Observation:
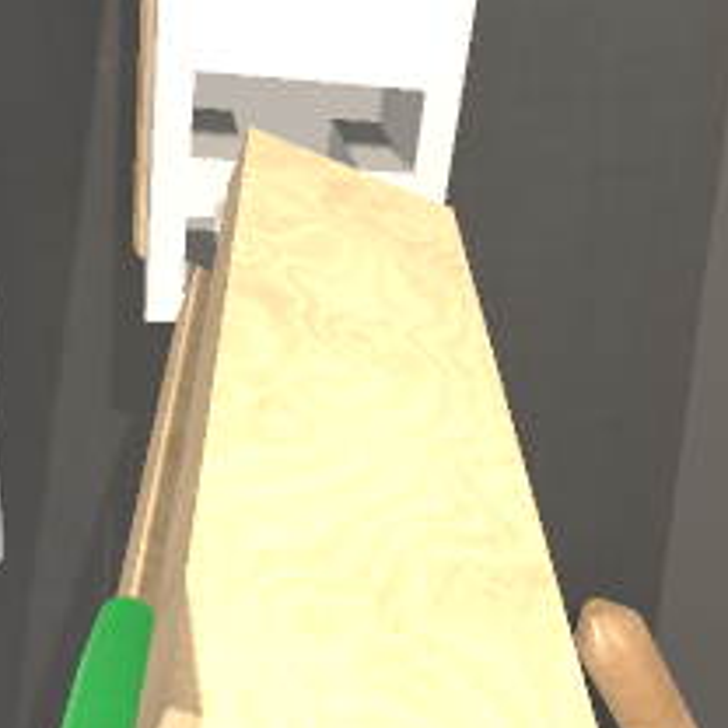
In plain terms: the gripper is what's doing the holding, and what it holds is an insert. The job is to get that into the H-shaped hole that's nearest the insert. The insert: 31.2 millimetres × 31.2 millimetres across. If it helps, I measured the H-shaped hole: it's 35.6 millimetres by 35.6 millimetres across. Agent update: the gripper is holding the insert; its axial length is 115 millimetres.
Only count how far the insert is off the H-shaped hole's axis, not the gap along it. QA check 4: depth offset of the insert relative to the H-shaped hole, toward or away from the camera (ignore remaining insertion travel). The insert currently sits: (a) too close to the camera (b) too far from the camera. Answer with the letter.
b

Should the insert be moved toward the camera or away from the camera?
toward the camera

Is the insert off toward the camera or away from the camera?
away from the camera

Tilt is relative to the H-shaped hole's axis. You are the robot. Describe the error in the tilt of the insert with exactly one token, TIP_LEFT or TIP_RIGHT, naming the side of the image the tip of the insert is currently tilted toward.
TIP_RIGHT

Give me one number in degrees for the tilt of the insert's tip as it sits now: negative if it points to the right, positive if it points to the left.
-7°

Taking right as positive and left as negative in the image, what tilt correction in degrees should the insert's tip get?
-7°

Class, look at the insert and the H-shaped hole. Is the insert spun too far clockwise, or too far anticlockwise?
clockwise

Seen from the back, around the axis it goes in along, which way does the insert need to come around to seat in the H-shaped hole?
Counterclockwise

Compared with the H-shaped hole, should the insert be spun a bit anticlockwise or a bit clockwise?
anticlockwise

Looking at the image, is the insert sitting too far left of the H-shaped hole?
Yes
